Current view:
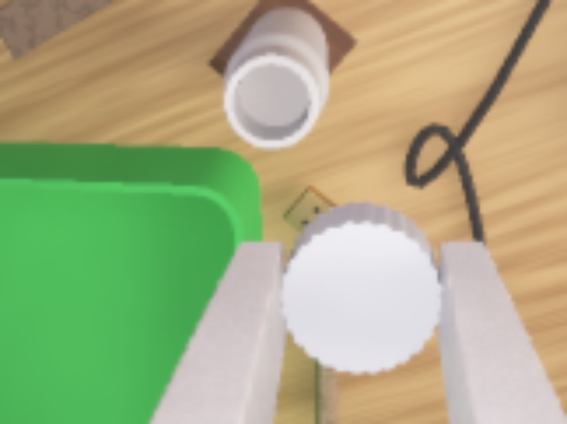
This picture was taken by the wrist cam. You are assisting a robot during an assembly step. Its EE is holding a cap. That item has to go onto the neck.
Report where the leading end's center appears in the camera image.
(361, 273)
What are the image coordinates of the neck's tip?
(271, 102)
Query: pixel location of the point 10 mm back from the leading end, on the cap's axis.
(361, 293)
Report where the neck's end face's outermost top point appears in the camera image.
(270, 55)
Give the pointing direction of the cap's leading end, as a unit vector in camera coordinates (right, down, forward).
[0.00, -0.17, 0.99]
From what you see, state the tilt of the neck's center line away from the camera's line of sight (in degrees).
11 degrees
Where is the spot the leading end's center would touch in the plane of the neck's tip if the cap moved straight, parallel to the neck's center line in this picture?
(355, 223)
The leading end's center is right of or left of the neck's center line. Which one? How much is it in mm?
Right, 15.6 mm
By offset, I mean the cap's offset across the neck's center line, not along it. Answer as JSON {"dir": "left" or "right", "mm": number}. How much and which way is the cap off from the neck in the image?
{"dir": "right", "mm": 15.6}
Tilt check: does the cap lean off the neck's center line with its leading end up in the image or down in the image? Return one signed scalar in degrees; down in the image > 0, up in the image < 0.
3
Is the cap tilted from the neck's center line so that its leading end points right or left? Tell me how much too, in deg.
Right, 3 degrees
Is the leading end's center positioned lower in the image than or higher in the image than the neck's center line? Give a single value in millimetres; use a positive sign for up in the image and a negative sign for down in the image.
-23.9
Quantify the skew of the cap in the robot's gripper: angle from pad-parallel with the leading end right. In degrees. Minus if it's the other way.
0
